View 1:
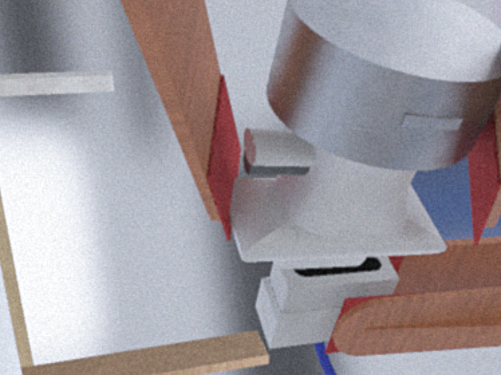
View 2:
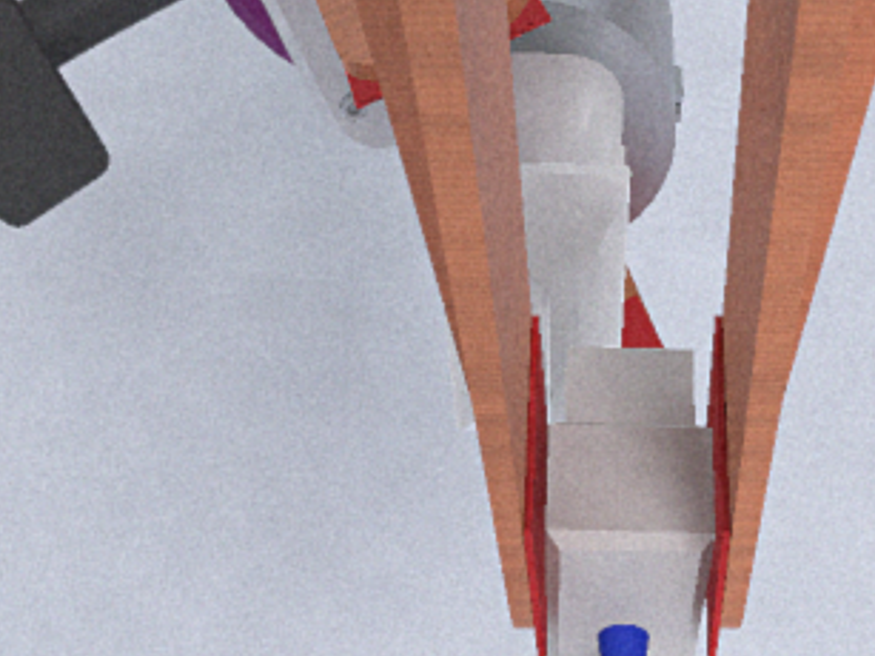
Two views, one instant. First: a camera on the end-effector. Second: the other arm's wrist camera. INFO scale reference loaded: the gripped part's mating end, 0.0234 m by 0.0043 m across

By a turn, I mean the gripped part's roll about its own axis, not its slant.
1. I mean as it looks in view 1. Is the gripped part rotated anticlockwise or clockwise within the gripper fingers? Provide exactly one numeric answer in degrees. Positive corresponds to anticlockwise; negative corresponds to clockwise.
21

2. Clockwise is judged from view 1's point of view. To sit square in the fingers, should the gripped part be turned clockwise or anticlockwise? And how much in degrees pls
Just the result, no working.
21° clockwise
